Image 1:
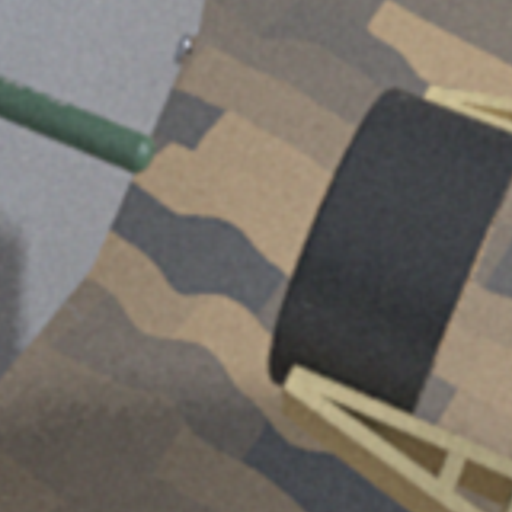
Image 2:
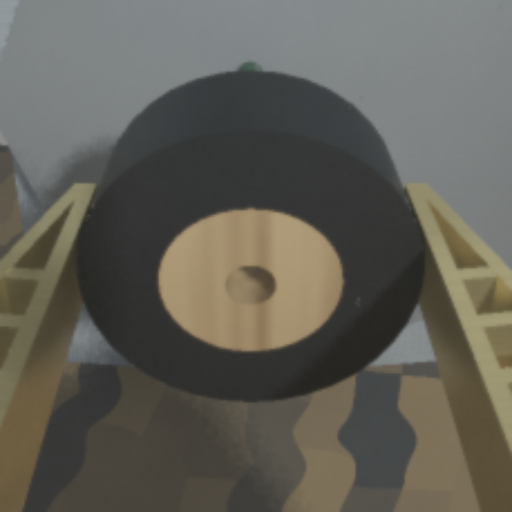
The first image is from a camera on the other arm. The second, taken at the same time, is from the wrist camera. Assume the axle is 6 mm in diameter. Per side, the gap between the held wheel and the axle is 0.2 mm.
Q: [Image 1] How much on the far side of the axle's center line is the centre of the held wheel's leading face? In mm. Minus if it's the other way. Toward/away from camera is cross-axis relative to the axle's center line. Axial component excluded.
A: 0.2
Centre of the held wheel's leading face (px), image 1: (331, 234)
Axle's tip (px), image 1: (149, 158)
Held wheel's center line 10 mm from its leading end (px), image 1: (397, 261)
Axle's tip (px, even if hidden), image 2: (250, 124)
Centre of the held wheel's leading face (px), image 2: (250, 205)
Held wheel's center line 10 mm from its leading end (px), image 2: (250, 242)
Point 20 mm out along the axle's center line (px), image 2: (250, 176)
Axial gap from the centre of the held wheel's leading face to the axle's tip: 28.5 mm
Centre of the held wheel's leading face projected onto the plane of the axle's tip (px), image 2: (250, 125)
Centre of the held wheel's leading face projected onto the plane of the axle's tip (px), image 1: (149, 158)
